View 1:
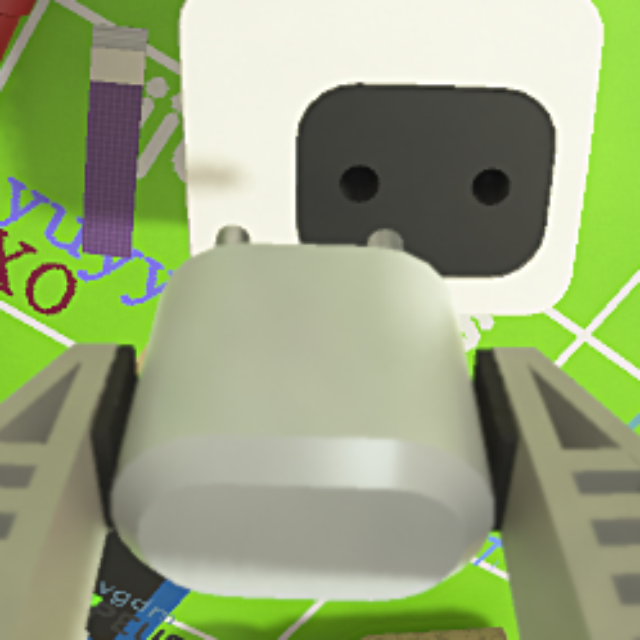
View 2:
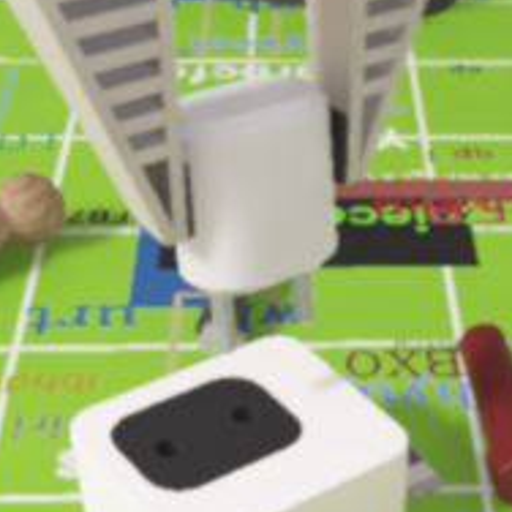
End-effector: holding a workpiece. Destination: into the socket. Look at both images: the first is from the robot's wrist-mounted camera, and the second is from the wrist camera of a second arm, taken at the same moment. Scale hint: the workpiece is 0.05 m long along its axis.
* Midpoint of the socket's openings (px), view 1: (425,185)
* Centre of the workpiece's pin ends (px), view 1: (309,239)
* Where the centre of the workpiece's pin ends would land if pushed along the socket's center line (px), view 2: (270,400)
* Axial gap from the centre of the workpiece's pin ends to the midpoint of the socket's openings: 17.1 mm

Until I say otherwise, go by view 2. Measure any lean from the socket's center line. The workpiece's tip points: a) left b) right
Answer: b
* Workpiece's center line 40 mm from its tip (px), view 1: (303,465)
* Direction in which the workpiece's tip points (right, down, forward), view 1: [0.04, -0.60, 0.80]
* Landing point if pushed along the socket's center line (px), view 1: (309,189)

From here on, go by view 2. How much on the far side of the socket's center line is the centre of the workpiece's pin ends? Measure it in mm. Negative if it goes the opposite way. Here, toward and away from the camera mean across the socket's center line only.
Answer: 9.1

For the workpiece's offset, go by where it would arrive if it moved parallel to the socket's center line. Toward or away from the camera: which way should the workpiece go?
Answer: Toward the camera
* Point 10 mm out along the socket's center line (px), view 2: (203,392)
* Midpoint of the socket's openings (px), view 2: (207,430)
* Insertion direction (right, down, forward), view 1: [0.03, -0.52, 0.85]

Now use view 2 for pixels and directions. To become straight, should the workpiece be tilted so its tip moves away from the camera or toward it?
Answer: It should be tilted so its tip moves away from the camera.

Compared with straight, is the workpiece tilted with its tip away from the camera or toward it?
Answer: It's tilted with its tip toward the camera.
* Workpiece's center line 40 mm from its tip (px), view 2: (248,148)

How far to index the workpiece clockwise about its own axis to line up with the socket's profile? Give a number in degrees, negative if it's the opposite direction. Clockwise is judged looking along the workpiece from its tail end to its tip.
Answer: -1
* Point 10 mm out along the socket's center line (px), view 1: (434,212)
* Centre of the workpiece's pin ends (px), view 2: (267,334)

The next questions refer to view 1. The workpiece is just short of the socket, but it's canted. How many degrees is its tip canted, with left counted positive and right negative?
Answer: -2°

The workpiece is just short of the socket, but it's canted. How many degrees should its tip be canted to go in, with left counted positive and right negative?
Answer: +2°
